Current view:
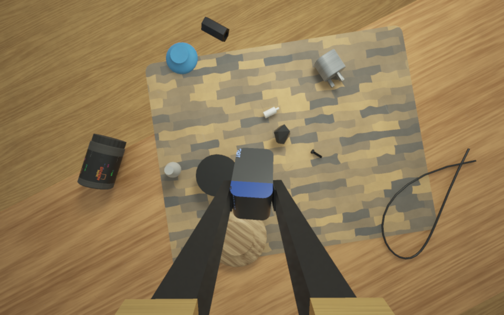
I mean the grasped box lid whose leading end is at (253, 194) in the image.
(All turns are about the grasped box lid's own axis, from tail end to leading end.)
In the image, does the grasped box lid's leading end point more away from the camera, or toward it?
Away
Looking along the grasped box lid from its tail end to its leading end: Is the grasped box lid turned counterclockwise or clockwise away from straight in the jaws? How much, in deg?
5° clockwise
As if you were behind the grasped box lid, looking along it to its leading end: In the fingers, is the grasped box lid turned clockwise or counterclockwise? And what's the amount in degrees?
5° clockwise
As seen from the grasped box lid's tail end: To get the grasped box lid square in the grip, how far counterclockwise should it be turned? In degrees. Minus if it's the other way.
5
